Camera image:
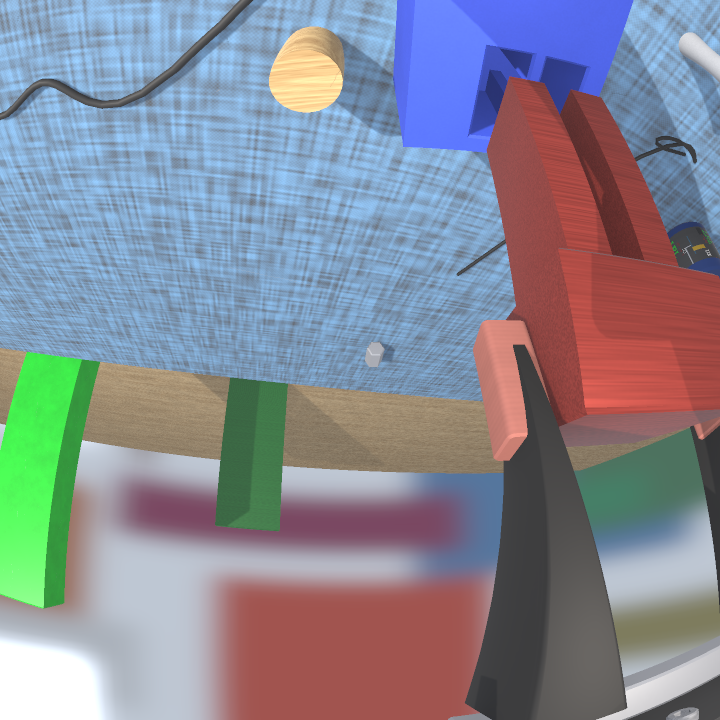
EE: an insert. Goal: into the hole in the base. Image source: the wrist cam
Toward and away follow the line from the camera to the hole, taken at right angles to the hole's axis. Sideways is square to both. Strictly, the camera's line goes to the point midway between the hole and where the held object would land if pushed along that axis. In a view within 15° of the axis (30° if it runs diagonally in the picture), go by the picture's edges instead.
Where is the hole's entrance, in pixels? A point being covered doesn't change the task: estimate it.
[528, 101]
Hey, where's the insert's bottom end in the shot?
[541, 121]
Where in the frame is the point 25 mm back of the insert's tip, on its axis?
[560, 169]
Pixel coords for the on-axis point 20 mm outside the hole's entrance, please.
[545, 128]
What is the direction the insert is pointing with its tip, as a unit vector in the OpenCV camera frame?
[0.03, -0.95, 0.33]
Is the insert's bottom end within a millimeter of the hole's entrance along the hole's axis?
No
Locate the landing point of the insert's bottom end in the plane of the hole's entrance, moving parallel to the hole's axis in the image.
[531, 105]
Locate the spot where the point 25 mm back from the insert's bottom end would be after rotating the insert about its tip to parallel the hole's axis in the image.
[565, 162]
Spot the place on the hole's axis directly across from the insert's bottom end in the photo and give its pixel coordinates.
[537, 116]
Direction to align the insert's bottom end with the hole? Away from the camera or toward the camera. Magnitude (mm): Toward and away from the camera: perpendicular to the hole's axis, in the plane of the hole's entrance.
Toward, 3 mm
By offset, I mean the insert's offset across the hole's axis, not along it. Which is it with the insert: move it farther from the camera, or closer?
Move it closer to the camera, 3 mm.
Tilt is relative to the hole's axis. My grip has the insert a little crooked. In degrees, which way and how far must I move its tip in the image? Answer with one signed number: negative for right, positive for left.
6.3°
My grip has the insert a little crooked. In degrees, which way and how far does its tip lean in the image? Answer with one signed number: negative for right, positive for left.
-6.3°
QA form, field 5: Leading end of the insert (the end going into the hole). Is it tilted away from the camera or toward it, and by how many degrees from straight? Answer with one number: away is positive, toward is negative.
-4.2°
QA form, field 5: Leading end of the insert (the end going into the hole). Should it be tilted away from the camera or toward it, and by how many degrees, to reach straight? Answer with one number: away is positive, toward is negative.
4.2°
